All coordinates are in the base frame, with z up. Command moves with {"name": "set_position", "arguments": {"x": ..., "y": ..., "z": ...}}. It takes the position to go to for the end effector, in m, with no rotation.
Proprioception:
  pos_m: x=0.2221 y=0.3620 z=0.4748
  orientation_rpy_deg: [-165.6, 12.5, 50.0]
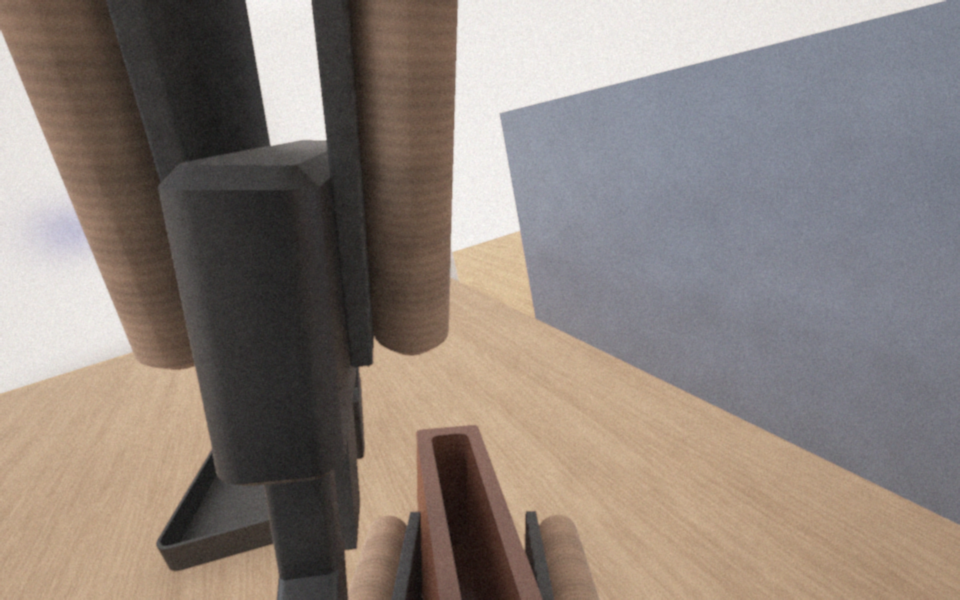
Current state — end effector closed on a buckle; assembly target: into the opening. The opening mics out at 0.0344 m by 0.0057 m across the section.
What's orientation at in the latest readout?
[-165.6, 12.5, 50.0]
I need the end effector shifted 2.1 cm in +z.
{"name": "set_position", "arguments": {"x": 0.2221, "y": 0.3620, "z": 0.4958}}
